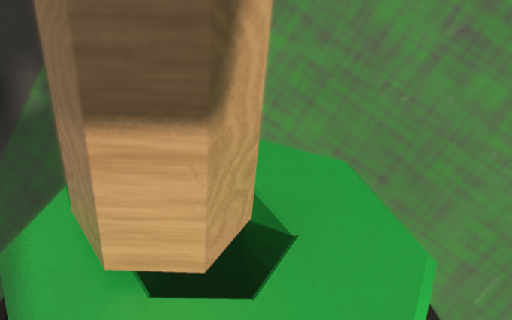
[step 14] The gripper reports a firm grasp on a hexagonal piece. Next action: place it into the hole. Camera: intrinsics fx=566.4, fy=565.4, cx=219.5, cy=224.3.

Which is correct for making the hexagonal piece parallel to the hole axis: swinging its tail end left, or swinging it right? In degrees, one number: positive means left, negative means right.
1.4
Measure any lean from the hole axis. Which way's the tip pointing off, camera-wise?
Toward the camera.
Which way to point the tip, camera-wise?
Away from the camera.
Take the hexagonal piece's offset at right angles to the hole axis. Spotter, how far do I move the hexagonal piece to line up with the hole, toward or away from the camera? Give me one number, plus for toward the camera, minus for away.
+2.4 mm
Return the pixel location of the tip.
(162, 214)
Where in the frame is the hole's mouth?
(203, 232)
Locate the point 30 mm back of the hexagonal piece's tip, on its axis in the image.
(153, 26)
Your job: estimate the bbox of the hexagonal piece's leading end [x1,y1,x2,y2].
[75, 167, 246, 272]
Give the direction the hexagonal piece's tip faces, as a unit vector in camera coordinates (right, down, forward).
[-0.04, 0.74, 0.67]
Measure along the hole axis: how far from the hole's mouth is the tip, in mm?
1.9 mm
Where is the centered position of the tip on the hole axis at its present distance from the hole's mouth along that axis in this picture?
(203, 224)
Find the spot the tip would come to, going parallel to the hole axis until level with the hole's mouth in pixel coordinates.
(162, 223)
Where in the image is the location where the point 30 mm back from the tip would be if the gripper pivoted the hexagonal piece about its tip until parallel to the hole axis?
(147, 32)
